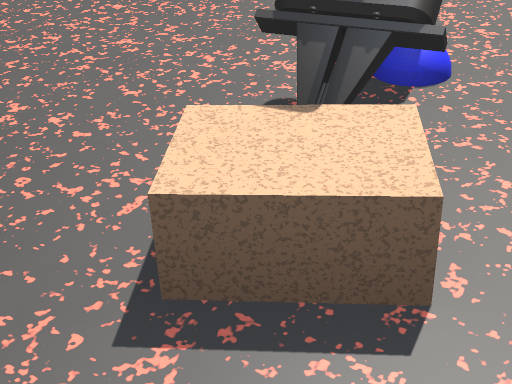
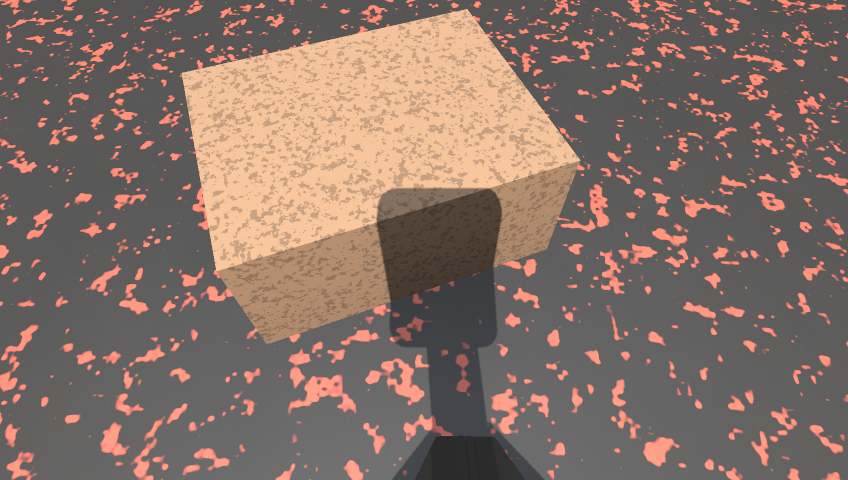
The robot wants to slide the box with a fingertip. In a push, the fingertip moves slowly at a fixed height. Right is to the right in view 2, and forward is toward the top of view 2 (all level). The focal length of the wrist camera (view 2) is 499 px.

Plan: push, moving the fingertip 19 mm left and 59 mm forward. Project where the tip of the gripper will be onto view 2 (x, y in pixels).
(396, 245)

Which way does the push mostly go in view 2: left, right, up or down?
up

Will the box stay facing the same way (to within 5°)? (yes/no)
yes

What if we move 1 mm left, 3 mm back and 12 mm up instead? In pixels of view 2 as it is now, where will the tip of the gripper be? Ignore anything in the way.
(464, 445)

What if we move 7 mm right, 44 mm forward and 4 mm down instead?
(478, 292)

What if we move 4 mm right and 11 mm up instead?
(486, 432)

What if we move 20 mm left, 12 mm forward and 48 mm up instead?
(368, 313)
